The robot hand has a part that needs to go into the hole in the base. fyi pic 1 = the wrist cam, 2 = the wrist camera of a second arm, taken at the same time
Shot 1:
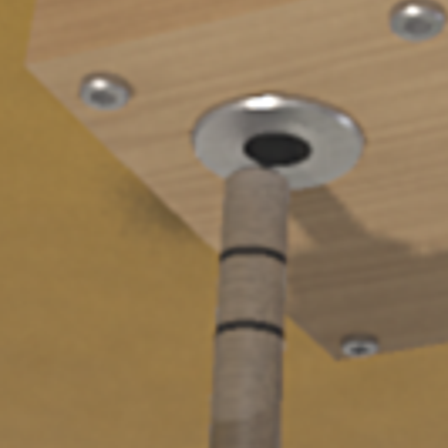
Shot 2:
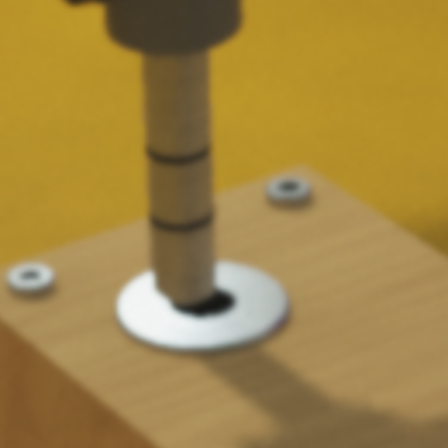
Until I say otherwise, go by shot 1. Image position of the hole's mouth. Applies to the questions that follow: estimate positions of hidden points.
[277, 149]
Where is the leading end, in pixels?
[257, 175]
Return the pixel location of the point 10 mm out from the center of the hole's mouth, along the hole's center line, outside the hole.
[274, 239]
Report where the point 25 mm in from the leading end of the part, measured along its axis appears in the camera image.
[245, 417]
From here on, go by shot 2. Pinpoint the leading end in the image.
[184, 293]
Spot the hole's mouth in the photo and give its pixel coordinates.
[202, 302]
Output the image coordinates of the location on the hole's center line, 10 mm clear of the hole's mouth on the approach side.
[199, 213]
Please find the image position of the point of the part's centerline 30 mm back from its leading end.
[173, 22]
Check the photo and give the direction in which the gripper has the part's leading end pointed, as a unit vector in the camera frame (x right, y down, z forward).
[0.12, 0.81, 0.58]
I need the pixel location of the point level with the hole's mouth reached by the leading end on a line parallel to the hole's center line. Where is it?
[185, 312]
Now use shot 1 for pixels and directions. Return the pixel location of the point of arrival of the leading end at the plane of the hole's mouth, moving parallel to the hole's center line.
[258, 156]
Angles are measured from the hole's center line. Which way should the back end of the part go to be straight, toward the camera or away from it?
Toward the camera, by 3°.
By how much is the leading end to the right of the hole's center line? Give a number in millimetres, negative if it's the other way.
-2
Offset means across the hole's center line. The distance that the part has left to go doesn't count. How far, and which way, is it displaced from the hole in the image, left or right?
2 mm left
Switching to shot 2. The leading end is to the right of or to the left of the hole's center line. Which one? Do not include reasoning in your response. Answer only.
Left
